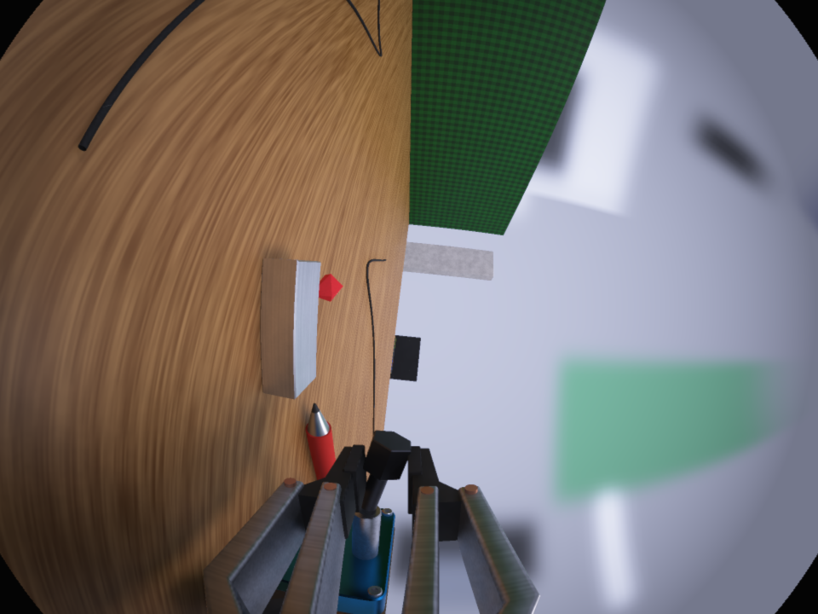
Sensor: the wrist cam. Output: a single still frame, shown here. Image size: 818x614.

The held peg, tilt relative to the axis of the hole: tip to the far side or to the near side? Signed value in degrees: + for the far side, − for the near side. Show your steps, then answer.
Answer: If it were straight, the held peg would be seen about 51° from end-on
It's seen about 50° from end-on
Its tail end leans 51 - 50 = 1° to the near side, so its tip points to the far side
Final answer: 1
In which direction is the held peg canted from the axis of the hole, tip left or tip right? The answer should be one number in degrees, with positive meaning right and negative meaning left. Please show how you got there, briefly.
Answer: Tip at [367, 506]
30 mm back along its center line: [384, 461]
If it were straight, that would be at [370, 457]
The difference has a component of 14.8 px right
At about 2.21 px/mm, that's 14.8 / 2.21 = 6.7 mm
Its tail end leans asin(6.7 / 30) = 13° that way, so its tip points left
Final answer: -13
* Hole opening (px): [367, 510]
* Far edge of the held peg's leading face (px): [367, 502]
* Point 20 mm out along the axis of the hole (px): [368, 479]
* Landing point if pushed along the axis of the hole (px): [367, 510]
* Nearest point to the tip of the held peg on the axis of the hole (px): [367, 506]
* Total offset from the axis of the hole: 0.1 mm
